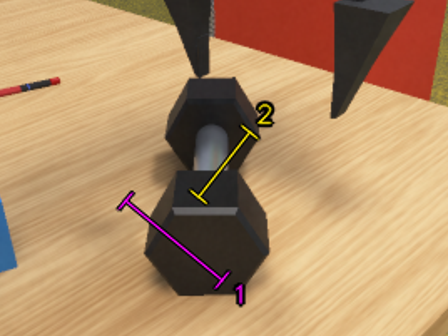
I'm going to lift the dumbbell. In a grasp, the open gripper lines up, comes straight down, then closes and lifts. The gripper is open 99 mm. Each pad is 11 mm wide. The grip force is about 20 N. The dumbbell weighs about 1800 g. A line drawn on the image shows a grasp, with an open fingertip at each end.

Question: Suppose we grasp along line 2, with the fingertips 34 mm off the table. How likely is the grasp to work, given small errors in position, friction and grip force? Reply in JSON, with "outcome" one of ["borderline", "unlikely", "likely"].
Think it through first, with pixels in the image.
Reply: Open fingertips: (198, 196) and (249, 132)
Way in: a finger hits the dumbbell at (243, 108).
Answer: {"outcome": "unlikely"}
